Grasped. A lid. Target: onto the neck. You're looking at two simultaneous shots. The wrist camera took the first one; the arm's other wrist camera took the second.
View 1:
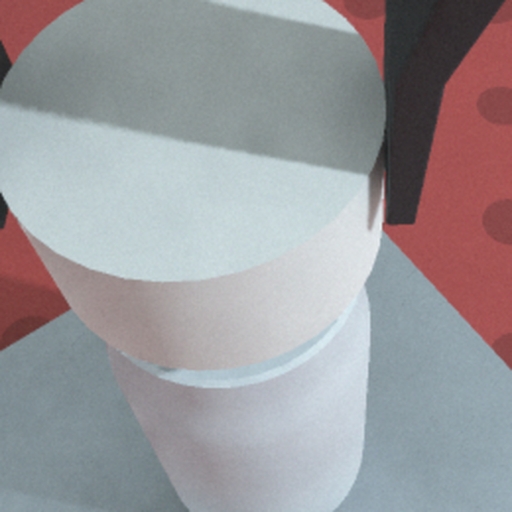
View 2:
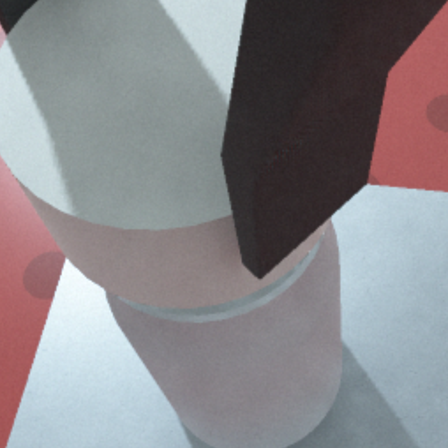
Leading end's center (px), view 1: (217,218)
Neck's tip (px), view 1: (225,256)
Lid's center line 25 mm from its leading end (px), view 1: (192,122)
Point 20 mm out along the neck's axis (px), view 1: (211,191)
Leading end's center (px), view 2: (193,170)
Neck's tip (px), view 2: (204,203)
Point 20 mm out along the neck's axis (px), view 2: (186,146)
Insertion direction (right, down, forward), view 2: [0.03, 0.50, 0.86]
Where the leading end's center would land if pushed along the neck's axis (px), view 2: (203,203)
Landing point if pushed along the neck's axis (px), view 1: (225,256)
